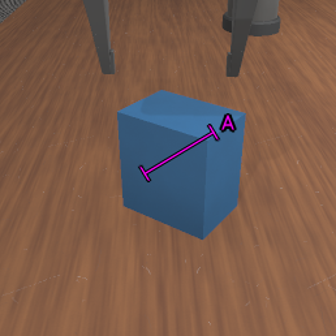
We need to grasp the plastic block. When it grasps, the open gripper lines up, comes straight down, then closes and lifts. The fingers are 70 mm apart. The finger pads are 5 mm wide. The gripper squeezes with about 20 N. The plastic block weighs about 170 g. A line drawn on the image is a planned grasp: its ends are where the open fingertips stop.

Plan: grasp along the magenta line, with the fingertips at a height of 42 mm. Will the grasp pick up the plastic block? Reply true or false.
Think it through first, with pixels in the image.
Open fingertips: [144, 173] and [213, 132]
Way in: clear.
The fingers overlap it by 27 mm from their tips.
Width at the pads: 44 mm
Once gripped, the pads press on it head-on.
Weight: about 170 g
Center of mass: [181, 162], 2 mm horizontally from the middle of where it's gripped
The pads can hold that.
Answer: true
